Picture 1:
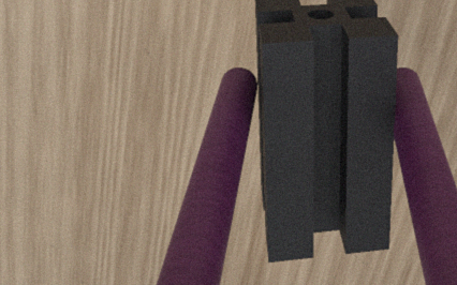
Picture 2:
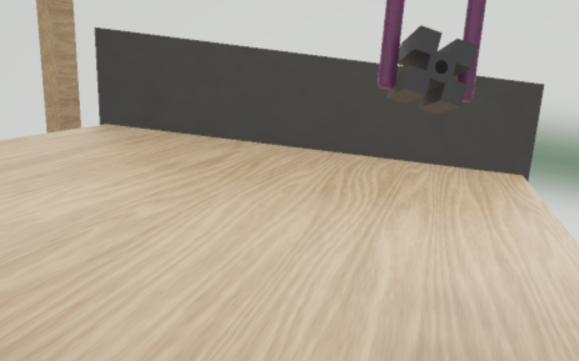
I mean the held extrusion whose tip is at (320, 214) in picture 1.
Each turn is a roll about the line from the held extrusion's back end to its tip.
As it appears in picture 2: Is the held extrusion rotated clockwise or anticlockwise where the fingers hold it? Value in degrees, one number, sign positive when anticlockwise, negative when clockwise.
-8.5
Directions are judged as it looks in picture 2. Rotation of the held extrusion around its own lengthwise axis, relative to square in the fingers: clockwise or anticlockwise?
Clockwise
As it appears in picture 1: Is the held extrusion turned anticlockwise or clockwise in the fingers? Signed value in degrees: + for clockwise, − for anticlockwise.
-8.5
